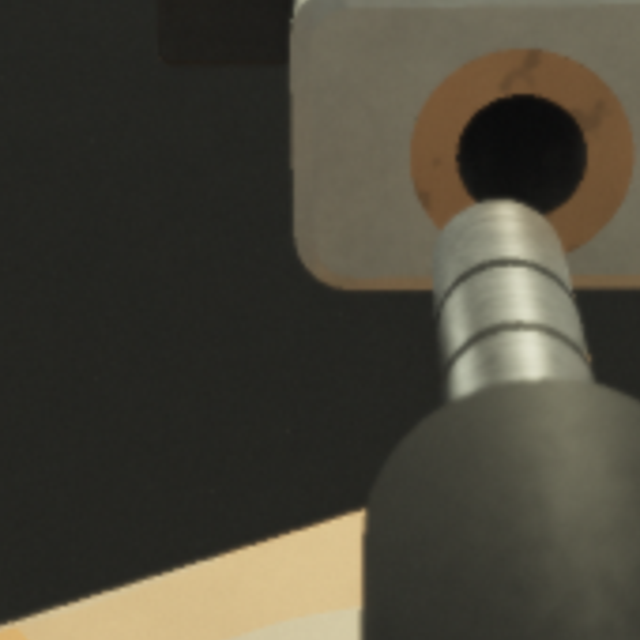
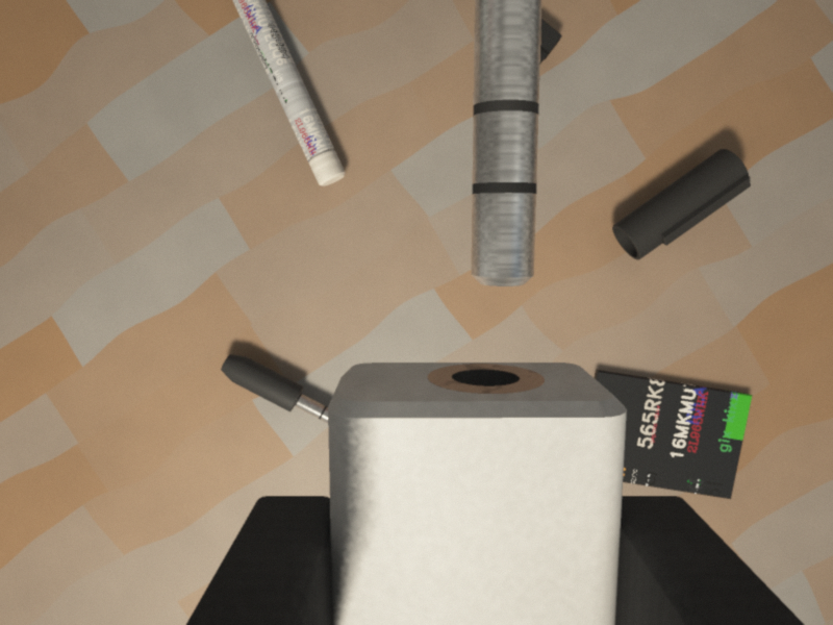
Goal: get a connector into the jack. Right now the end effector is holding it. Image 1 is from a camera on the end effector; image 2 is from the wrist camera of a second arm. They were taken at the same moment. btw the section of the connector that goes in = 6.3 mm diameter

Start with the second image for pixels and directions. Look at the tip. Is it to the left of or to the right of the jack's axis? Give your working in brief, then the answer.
Tip at [502, 283], jack at [485, 377]
Gap along the axis ≈ 9.3 mm
Pushed straight in, it lands at [500, 372]
Its miss has a component of 14.7 px right
Scale that way ≈ 9.83 px/mm
Offset = 14.7 / 9.83 = 1.5 mm
Answer: right
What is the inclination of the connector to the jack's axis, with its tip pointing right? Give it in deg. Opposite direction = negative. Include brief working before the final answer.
Tip at [502, 283]
20 mm back along its center line: [506, 78]
If it were straight, that would be at [506, 78]
The difference has a component of 0.0 px right
At about 10.4 px/mm, that's 0.0 / 10.4 = 0.0 mm
Its tail end leans asin(0.0 / 20) = 0° that way
Answer: 0
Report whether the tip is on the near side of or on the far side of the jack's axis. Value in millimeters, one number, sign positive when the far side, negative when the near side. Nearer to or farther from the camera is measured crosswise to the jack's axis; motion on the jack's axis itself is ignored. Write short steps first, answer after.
The second image: tip at [502, 283], jack at [485, 377]
The first image: tip at [496, 256], jack at [521, 157]
Let g be the gap along the axis, d the offset away from the second image's camera, and s the offset to the right in the second image
s ≈ 1.5 mm
In the second image it looks 9.5 mm out along the axis: 0.97 g + 0.25 d = 9.5
In the first image it looks 4.5 mm out along the axis: 0.3 g + 0.9 d - 0.32 s = 4.5
Solving: g = 9.2 mm, d = 2.5 mm
Answer: 2.5
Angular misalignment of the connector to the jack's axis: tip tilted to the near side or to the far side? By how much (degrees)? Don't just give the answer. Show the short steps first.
If it were straight, the connector would be seen about 84° from end-on
It's seen about 84° from end-on
Its tail end leans 84 - 84 = 0°
Answer: 0°
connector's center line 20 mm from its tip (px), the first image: [523, 428]
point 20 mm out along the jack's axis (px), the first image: [551, 294]
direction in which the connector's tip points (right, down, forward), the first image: [0.01, -0.25, 0.97]
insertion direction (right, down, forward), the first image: [0.01, -0.25, 0.97]
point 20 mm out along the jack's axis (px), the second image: [488, 174]
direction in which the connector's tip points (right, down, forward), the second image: [0.00, 0.99, 0.15]
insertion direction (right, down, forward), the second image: [0.00, 0.99, 0.15]
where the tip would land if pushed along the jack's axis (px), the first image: [487, 196]
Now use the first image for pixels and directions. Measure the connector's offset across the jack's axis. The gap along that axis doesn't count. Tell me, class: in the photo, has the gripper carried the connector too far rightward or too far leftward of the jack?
It has carried it too far leftward.
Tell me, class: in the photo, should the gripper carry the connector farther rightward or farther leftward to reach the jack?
It should carry it farther rightward.
